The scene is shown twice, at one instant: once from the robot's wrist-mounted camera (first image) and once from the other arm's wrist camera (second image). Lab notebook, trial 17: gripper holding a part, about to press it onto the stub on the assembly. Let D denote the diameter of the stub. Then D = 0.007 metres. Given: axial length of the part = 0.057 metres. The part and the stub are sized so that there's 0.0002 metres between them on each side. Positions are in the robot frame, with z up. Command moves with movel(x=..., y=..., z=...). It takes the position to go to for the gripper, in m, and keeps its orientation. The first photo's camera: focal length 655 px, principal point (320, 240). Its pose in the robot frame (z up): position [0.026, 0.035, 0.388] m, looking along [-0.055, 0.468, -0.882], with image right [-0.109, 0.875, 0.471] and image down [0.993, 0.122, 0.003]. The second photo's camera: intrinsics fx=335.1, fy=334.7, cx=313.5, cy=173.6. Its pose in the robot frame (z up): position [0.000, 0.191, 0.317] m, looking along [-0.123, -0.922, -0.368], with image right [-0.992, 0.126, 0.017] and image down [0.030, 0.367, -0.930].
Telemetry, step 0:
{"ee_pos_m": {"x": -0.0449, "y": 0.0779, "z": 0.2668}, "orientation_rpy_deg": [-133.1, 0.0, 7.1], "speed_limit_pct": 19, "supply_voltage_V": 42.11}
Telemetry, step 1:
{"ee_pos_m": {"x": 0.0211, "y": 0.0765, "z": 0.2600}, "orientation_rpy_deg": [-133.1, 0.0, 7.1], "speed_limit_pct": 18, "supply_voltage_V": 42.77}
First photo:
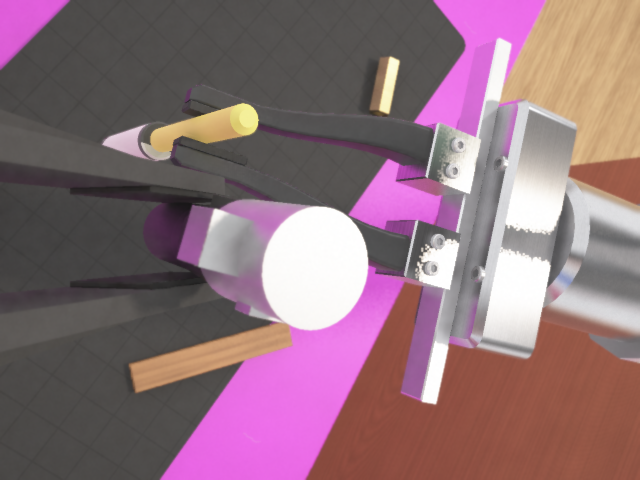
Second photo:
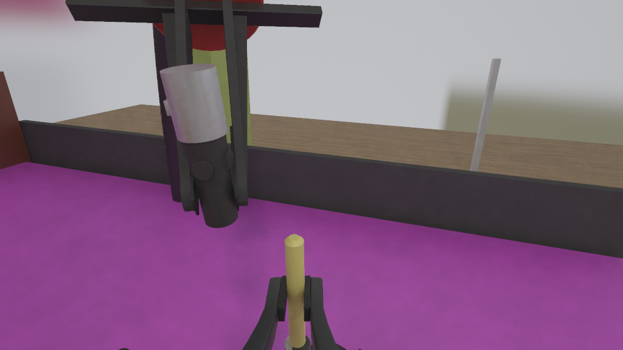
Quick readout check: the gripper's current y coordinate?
0.0765

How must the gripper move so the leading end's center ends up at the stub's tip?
movel(x=-0.0060, y=0.0905, z=0.2586)

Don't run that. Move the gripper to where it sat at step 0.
movel(x=-0.0449, y=0.0779, z=0.2668)

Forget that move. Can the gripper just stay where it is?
movel(x=0.0211, y=0.0765, z=0.2600)
